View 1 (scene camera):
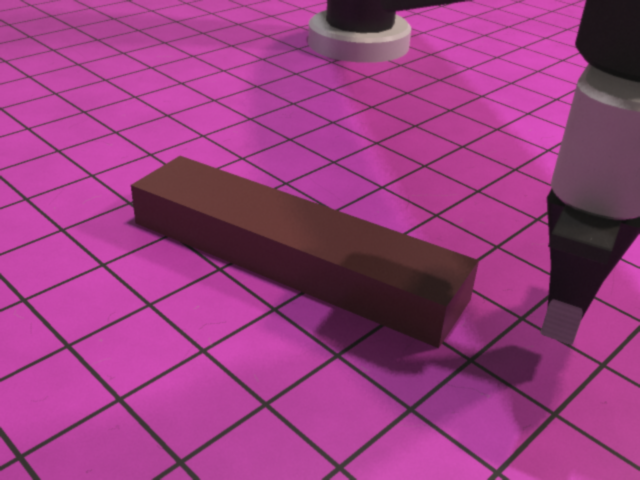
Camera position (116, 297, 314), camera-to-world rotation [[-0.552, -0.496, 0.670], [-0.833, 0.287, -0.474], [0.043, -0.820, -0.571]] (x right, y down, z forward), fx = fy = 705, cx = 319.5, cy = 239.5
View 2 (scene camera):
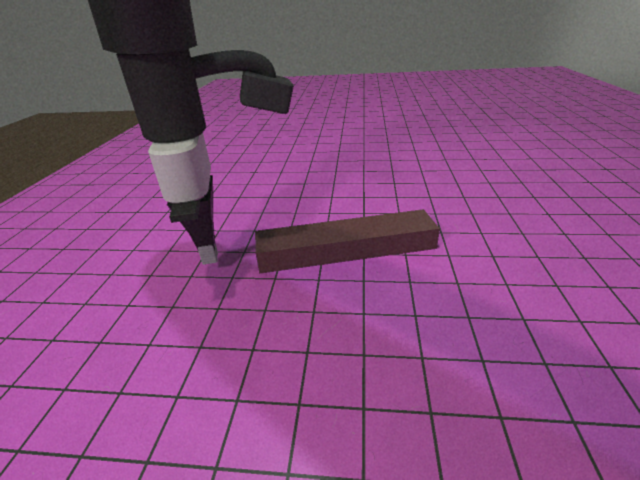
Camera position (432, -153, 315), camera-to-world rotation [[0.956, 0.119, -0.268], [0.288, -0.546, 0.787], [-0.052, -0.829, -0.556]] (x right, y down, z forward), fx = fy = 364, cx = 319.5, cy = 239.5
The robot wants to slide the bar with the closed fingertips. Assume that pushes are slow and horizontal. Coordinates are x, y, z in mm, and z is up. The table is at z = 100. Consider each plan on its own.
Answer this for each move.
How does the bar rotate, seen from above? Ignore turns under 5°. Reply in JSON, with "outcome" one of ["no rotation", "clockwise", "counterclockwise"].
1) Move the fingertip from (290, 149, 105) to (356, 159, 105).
{"outcome": "no rotation"}
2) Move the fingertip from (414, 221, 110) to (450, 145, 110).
{"outcome": "clockwise"}
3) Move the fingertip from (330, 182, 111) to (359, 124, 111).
{"outcome": "counterclockwise"}
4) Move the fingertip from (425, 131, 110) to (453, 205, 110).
{"outcome": "counterclockwise"}
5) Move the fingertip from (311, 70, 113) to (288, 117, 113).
{"outcome": "clockwise"}
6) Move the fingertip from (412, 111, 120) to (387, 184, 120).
{"outcome": "counterclockwise"}
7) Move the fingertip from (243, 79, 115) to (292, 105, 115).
{"outcome": "no rotation"}
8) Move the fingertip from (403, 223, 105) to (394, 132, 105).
{"outcome": "clockwise"}
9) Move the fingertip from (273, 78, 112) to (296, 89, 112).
{"outcome": "no rotation"}
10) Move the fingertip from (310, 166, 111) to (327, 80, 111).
{"outcome": "counterclockwise"}
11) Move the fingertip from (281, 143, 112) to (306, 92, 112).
{"outcome": "counterclockwise"}
